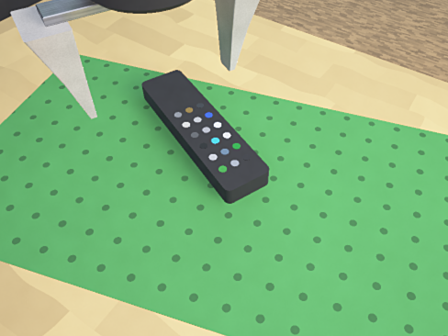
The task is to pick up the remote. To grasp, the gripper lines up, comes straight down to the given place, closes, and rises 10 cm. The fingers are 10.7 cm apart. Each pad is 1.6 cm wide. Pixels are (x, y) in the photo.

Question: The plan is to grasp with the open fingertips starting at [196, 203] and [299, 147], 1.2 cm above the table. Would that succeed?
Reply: Yes.
